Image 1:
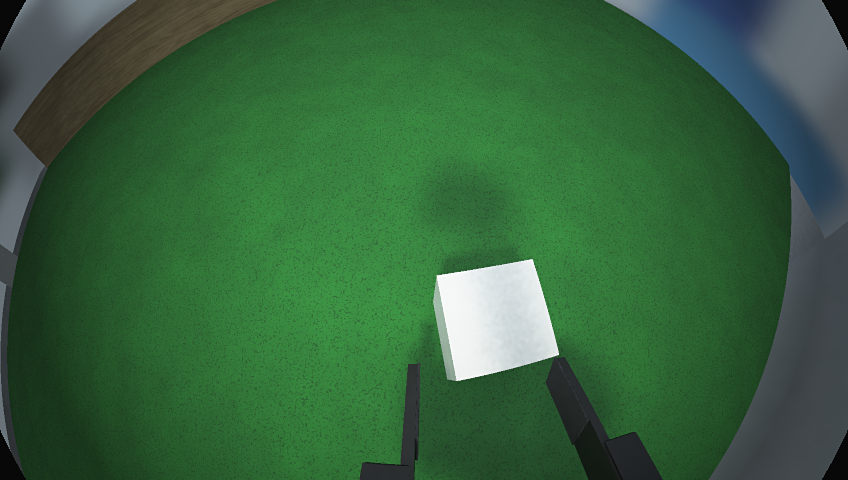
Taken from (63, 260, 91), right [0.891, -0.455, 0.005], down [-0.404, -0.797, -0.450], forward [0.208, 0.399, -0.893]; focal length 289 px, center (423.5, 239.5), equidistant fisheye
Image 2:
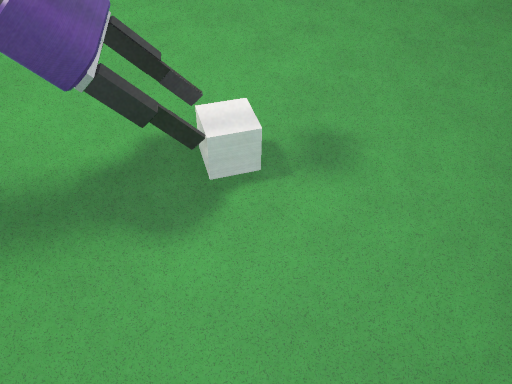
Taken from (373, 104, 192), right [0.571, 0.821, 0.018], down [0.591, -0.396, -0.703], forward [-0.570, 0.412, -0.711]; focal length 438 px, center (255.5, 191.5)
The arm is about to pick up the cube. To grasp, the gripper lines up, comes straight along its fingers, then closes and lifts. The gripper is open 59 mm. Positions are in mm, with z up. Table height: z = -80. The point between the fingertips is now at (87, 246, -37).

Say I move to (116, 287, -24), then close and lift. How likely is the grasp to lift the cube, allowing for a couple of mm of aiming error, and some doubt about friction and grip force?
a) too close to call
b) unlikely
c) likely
b

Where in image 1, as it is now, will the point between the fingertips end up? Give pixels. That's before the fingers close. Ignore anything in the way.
(501, 259)

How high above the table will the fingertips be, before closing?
56 mm
